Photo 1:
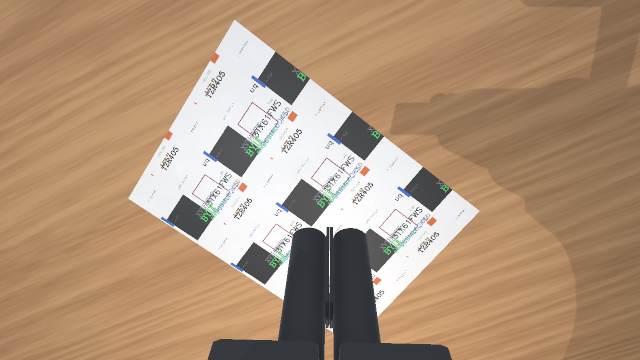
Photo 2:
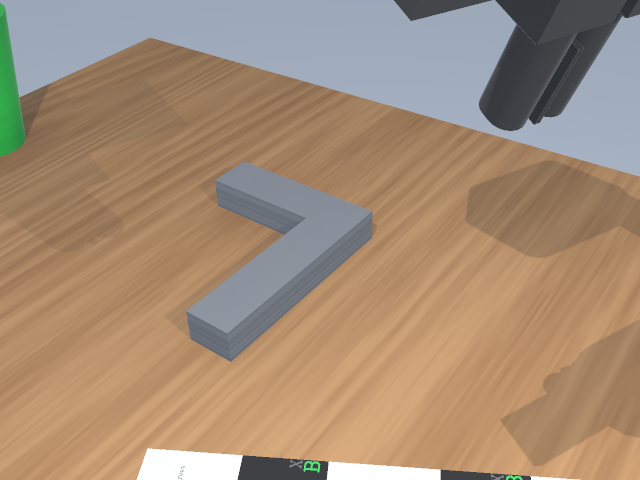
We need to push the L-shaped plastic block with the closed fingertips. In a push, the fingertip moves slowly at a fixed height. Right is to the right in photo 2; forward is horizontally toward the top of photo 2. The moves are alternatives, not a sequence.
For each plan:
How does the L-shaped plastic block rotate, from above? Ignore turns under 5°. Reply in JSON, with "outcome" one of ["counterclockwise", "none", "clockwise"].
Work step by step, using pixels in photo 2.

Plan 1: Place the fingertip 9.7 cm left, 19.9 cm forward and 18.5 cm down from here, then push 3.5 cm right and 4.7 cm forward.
Center of mass: (282, 243)
Path: (247, 237) to (307, 192)
Looking along the push, its line passes 1.9 cm left of the center of mass.
Pushing on the left turns it clockwise.
Answer: {"outcome": "clockwise"}

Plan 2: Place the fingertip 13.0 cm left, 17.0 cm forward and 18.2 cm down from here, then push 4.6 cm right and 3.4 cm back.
Center of mass: (282, 243)
Path: (184, 264) to (262, 303)
Looking along the push, its line passes 5.3 cm right of the center of mass.
Pushing on the right turns it counterclockwise.
Answer: {"outcome": "counterclockwise"}

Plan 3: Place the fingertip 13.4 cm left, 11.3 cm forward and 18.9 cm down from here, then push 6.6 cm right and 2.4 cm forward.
Center of mass: (282, 243)
Path: (161, 344) to (292, 310)
Looking along the push, its line passes 5.8 cm right of the center of mass.
Pushing on the right turns it counterclockwise.
Answer: {"outcome": "counterclockwise"}

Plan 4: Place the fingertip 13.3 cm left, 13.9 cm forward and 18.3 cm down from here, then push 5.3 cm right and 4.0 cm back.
Center of mass: (282, 243)
Path: (170, 302) to (266, 354)
Looking along the push, its line passes 8.0 cm right of the center of mass.
Pushing on the right turns it counterclockwise.
Answer: {"outcome": "counterclockwise"}

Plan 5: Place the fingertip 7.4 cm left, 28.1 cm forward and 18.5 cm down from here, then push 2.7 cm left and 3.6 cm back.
Center of mass: (282, 243)
Path: (289, 165) to (245, 195)
Looking along the push, its line passes 5.0 cm right of the center of mass.
Pushing on the right turns it counterclockwise.
Answer: {"outcome": "counterclockwise"}
